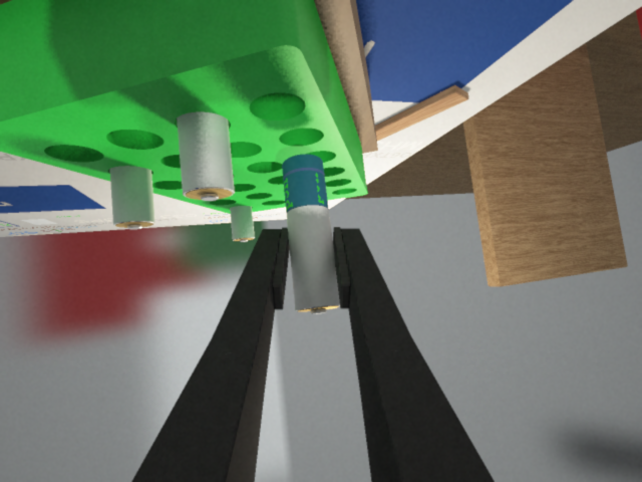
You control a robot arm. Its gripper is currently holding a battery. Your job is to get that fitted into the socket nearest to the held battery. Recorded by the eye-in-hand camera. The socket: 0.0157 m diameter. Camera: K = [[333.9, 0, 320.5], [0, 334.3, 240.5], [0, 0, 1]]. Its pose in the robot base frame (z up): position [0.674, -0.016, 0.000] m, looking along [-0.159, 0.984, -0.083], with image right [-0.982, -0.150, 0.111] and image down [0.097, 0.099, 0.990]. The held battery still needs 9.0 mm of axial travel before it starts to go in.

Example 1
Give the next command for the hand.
Tilt the battery's rear end 10° away from the camera, pivoting on its tip. Move the battery 1 mm right and 1 mm toward the camera. Then push it straight in.
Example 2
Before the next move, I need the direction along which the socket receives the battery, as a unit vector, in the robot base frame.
[0.00, 0.00, -1.00]
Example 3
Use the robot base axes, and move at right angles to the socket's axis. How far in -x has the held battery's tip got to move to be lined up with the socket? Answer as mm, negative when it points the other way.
1
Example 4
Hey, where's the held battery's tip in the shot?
(302, 163)
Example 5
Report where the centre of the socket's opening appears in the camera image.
(301, 137)
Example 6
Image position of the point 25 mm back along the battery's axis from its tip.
(309, 232)
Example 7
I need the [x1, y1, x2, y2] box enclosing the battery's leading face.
[281, 153, 322, 173]
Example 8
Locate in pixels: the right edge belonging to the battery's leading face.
(322, 161)
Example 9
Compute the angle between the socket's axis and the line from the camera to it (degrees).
68°
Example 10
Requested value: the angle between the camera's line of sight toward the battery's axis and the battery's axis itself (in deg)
62°
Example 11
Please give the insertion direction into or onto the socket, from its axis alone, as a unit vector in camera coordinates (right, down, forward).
[-0.11, -0.99, 0.08]
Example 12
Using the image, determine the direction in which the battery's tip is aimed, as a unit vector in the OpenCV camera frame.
[-0.11, -0.96, 0.25]
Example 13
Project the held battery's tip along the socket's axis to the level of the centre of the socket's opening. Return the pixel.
(299, 138)
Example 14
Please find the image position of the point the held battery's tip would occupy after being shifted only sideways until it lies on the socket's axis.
(304, 162)
